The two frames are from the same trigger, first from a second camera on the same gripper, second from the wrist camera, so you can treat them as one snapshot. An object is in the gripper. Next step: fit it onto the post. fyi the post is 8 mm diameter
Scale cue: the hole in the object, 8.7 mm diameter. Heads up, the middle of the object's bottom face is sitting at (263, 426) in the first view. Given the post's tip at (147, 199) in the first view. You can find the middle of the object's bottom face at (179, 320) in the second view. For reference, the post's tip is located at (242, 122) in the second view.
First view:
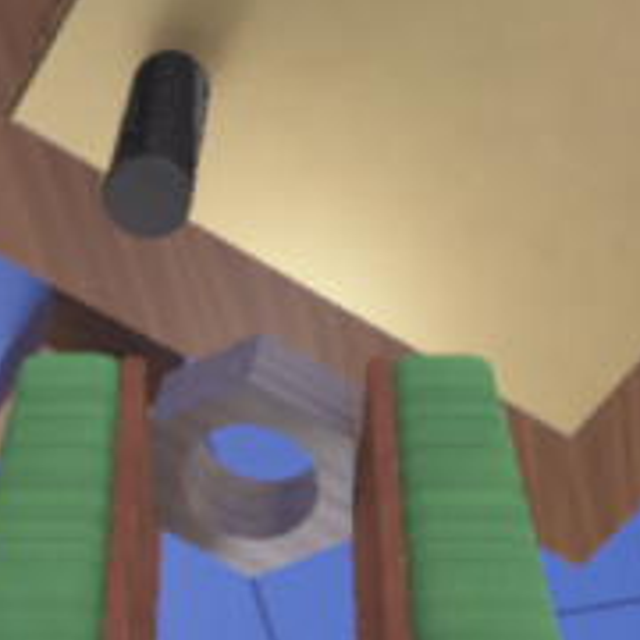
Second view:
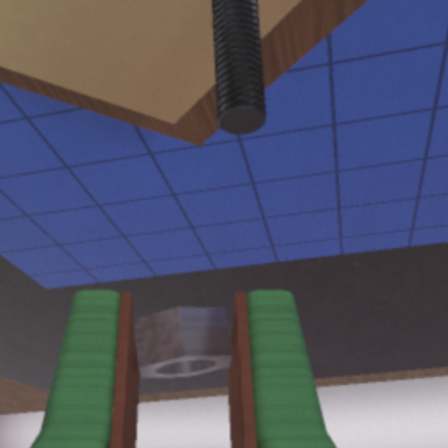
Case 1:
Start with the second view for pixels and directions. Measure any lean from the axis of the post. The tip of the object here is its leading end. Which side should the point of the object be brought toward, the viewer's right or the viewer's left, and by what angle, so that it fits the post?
The viewer's right, 5.7°

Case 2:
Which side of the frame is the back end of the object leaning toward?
Right

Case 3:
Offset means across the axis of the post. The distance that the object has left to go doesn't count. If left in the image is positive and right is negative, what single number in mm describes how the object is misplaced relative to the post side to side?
+10.6 mm

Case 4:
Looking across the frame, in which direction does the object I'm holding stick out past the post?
To the left.

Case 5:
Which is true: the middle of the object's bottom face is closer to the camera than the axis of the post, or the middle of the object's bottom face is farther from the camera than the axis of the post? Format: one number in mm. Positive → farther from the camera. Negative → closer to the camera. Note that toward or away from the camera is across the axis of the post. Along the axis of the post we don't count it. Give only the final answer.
-1.6
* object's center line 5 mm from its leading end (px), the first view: (253, 468)
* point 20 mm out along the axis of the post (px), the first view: (122, 315)
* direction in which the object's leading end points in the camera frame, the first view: [0.13, -0.52, 0.84]
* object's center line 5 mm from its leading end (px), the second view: (184, 354)
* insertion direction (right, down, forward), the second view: [-0.03, -0.95, 0.30]
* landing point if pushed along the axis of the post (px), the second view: (174, 119)
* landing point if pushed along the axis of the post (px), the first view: (272, 211)

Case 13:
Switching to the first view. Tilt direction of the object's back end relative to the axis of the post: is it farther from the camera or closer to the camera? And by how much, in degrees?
closer, 1.0 degrees

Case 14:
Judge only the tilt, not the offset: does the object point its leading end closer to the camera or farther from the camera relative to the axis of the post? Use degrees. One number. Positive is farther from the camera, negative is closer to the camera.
1.0

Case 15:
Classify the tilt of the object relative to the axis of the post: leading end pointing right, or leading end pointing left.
right

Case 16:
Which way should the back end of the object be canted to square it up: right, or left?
It should be canted right.
